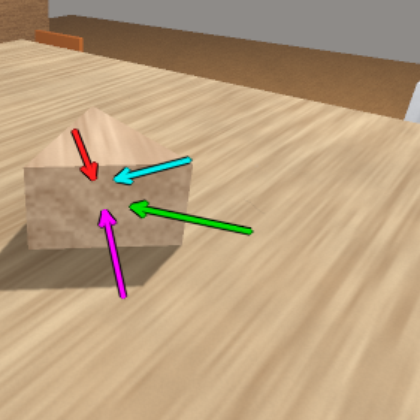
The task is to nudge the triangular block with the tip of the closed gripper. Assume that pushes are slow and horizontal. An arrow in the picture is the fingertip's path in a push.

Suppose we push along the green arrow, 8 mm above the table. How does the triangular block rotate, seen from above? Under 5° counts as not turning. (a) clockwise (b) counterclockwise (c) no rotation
a
